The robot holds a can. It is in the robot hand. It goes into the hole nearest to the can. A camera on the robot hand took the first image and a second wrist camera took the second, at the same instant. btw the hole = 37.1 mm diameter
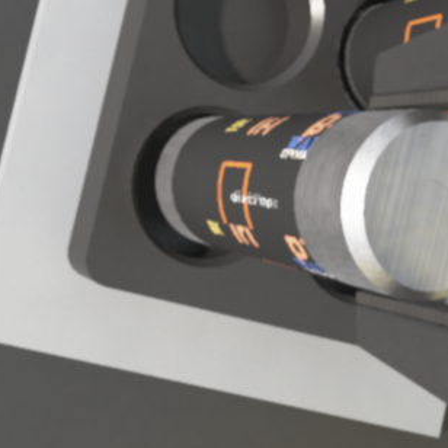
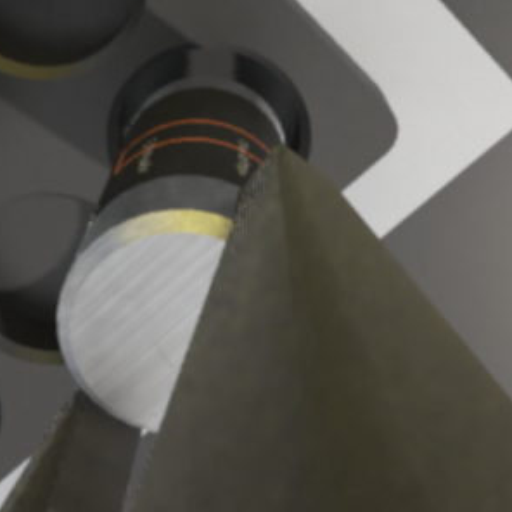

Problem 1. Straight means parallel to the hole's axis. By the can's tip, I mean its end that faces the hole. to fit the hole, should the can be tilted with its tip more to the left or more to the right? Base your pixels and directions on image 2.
left
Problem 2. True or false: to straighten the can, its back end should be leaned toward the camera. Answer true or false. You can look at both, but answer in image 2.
false
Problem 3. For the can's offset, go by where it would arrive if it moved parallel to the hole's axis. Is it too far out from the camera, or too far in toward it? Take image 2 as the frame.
Too far out from the camera, 1.6 mm.
